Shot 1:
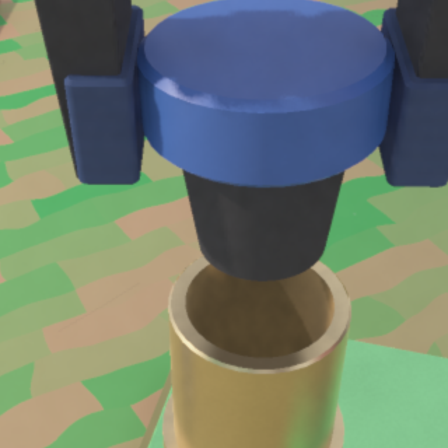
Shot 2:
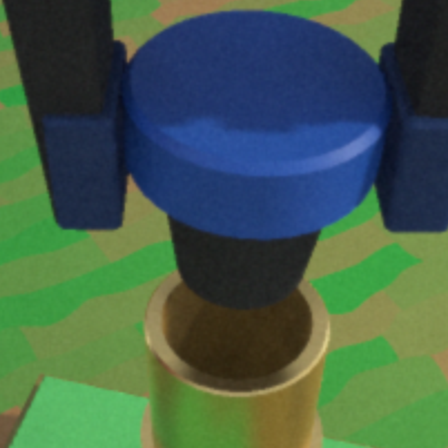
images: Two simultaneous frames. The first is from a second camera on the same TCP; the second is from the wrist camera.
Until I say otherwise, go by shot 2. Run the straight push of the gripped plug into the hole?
Yes. It's lined up and straight, so slide it straight in.
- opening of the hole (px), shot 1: (259,300)
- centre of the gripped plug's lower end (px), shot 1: (262,239)
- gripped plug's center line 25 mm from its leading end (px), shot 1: (264,77)
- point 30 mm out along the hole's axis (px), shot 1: (268,131)
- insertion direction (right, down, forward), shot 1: [-0.01, 0.77, 0.63]
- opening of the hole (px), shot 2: (236,318)
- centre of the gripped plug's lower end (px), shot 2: (240,259)
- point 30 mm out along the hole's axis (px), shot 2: (244,158)
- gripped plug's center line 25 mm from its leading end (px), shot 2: (254,112)
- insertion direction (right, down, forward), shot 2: [-0.01, 0.69, 0.72]
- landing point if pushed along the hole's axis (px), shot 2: (237,317)
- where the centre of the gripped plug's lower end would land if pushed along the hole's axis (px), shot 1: (258,301)
